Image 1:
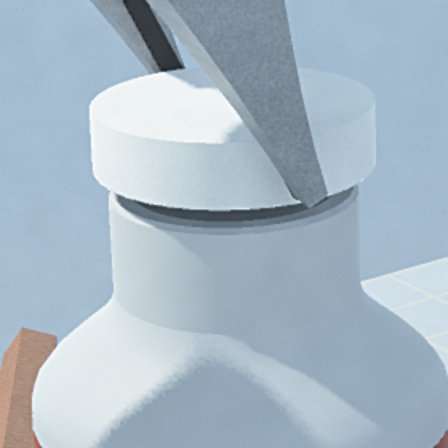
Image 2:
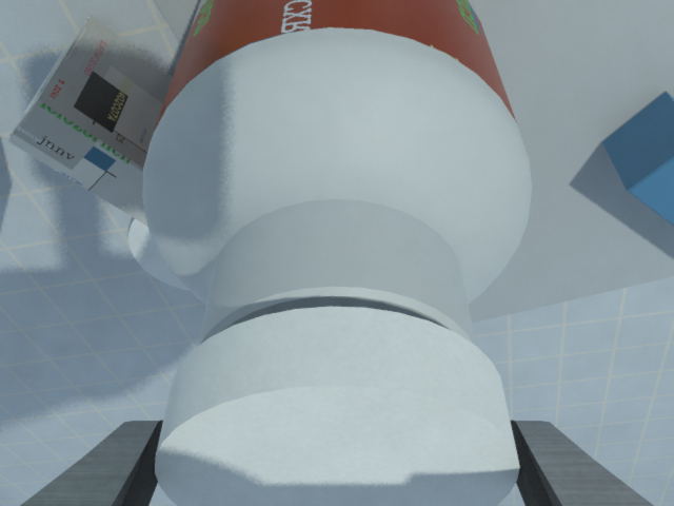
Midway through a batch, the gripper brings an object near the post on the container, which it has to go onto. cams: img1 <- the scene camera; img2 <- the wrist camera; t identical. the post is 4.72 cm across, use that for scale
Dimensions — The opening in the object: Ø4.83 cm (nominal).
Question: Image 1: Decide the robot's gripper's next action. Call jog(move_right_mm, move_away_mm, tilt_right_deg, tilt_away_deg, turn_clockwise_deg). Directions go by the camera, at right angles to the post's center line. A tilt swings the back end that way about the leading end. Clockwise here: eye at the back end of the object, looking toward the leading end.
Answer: jog(-0.3, -0.1, 0, 0, 0)
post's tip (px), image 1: (233, 187)
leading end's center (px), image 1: (234, 163)
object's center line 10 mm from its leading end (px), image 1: (232, 112)
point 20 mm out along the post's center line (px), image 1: (229, 84)
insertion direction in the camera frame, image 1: [0.04, 0.97, 0.25]
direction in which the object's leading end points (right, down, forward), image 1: [0.04, 0.97, 0.25]
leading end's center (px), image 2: (337, 409)
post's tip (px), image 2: (337, 384)
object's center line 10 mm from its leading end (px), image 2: (337, 468)
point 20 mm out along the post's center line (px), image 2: (337, 503)
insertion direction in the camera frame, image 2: [0.00, -0.71, 0.70]
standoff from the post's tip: 4.6 mm
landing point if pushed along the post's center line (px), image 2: (337, 385)
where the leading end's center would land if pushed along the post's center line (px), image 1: (234, 186)

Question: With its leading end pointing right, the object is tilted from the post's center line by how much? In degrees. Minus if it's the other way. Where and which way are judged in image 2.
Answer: 0.0
